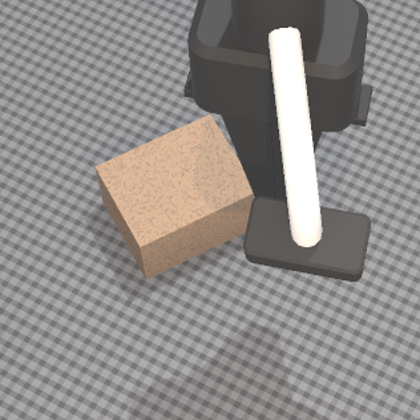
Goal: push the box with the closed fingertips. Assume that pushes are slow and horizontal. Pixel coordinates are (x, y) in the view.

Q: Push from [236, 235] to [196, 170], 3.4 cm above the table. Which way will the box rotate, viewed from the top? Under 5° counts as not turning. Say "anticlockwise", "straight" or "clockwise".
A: anticlockwise
